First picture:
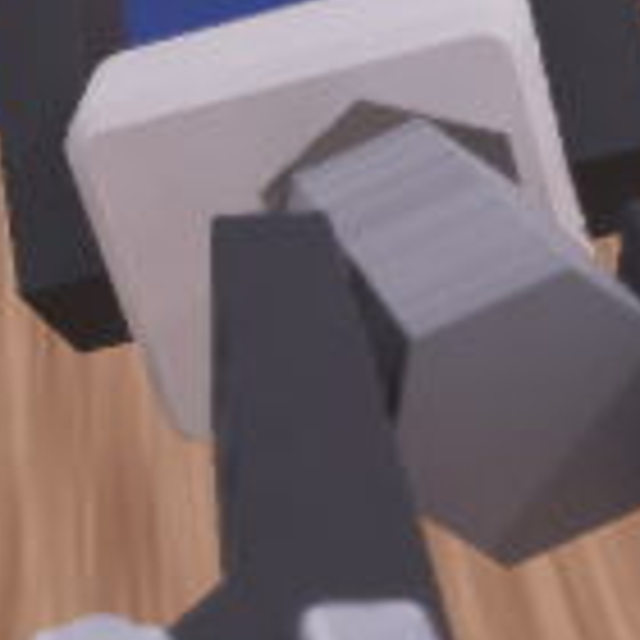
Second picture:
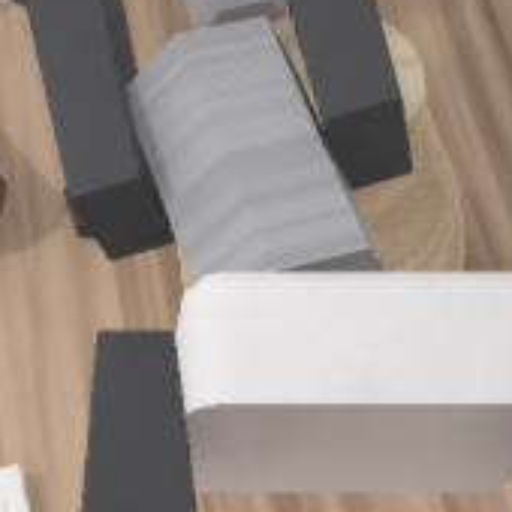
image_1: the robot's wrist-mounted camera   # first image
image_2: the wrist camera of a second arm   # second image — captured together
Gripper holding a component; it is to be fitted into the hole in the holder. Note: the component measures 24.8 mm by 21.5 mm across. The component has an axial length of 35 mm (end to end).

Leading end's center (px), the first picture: (397, 247)
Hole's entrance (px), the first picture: (398, 230)
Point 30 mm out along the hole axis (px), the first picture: (396, 393)
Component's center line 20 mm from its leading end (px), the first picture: (470, 337)
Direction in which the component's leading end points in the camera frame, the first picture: [-0.11, -0.34, 0.93]
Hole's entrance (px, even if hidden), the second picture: (302, 327)
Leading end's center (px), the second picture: (300, 298)
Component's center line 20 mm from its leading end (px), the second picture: (245, 166)
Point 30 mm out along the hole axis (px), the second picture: (288, 118)
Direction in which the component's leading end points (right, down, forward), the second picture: [0.30, 0.87, -0.38]
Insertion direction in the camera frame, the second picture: [0.00, 0.92, -0.38]
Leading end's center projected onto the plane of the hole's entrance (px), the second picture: (302, 327)
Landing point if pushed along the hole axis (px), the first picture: (398, 229)
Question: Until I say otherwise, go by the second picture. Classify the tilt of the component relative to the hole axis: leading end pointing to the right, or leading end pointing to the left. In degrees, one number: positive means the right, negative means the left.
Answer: 17.4
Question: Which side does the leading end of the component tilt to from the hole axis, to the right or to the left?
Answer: Right
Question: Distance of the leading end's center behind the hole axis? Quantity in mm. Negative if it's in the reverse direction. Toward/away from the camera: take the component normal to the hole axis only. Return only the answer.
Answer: -0.1
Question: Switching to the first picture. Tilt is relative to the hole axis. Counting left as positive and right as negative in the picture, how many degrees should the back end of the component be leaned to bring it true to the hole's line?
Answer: 17.1°
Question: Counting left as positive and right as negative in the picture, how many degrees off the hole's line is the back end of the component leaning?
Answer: -17.1°
